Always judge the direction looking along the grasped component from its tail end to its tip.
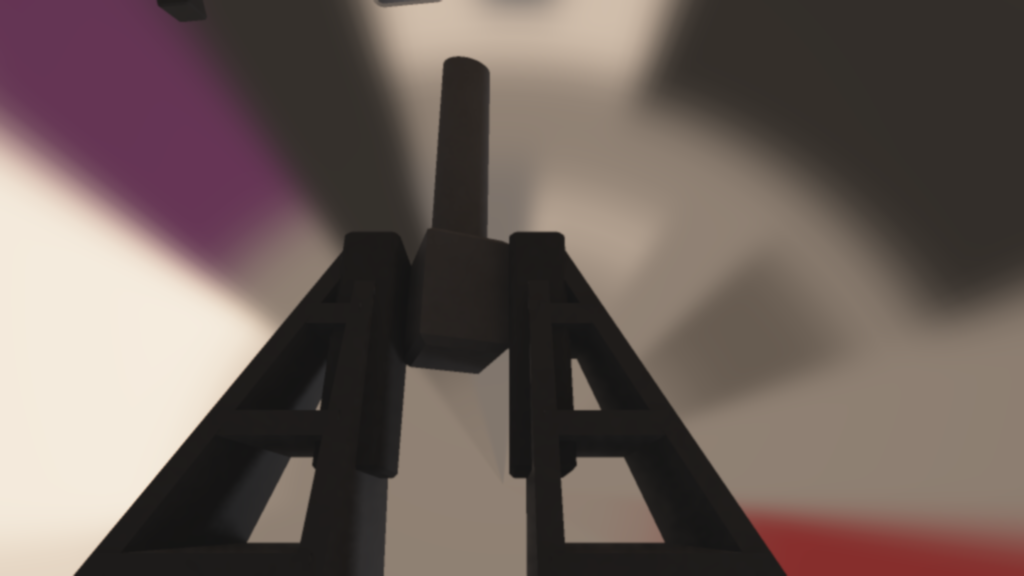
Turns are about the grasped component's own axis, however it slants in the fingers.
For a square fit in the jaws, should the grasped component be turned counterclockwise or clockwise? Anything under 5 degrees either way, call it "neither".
Counterclockwise
